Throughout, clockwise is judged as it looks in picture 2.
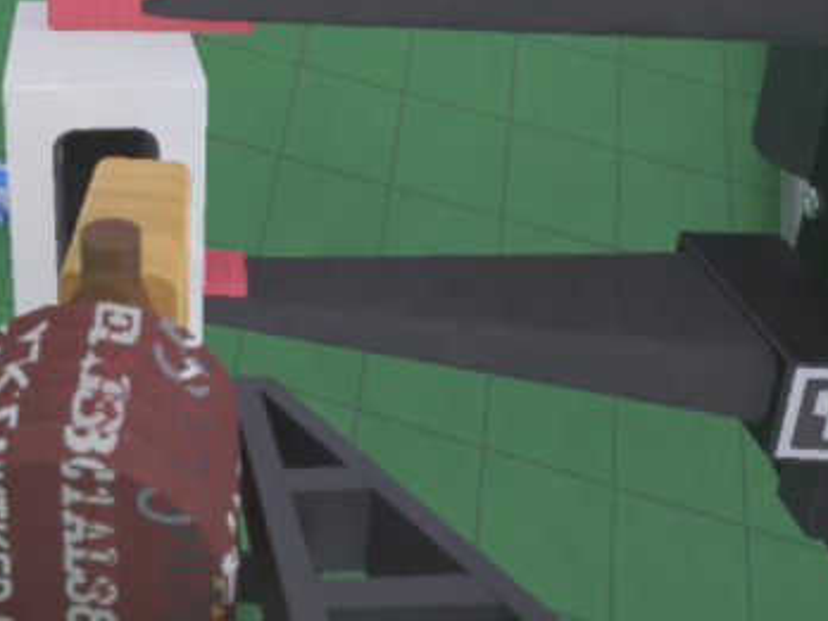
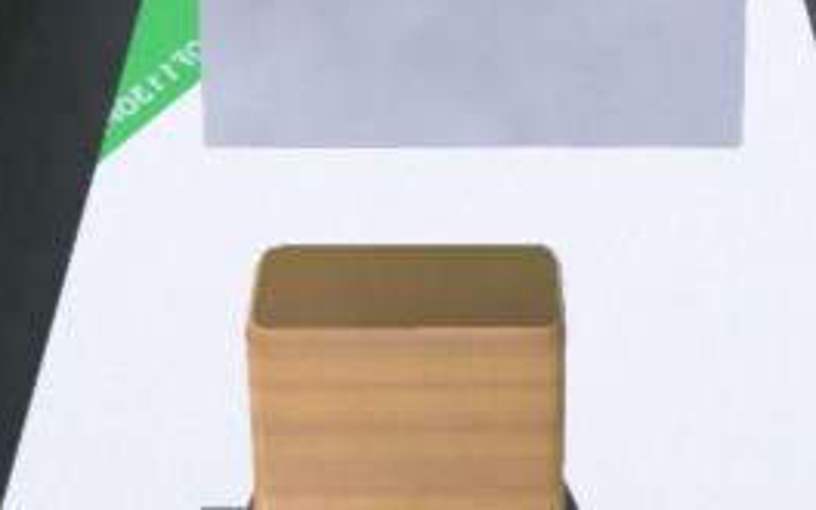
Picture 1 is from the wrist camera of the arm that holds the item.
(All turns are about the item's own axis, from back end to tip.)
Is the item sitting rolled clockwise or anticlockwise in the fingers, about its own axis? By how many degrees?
0 degrees
